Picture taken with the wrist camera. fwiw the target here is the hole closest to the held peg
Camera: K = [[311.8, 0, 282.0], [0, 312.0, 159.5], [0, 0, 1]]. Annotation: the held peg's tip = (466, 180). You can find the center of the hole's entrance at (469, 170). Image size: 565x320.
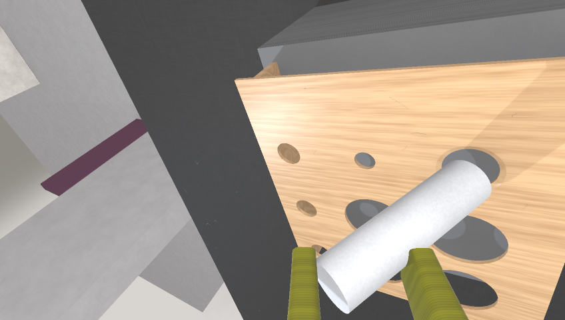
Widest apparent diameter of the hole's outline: 59 px
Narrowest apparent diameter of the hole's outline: 39 px
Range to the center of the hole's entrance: 12.3 cm
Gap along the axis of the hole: 3.9 mm
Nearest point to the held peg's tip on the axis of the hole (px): (467, 178)

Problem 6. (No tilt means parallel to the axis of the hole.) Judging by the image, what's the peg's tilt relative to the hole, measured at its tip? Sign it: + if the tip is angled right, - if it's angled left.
28.1°

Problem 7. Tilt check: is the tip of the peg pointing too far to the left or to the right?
right
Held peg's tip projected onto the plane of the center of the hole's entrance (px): (467, 173)
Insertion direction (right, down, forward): [0.48, -0.61, 0.63]
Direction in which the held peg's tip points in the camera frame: [0.82, -0.46, 0.32]

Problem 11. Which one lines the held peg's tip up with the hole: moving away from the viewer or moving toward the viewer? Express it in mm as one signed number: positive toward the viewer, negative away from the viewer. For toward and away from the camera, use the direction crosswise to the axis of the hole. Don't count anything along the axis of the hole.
1.2

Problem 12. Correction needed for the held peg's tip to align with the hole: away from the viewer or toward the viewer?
Toward
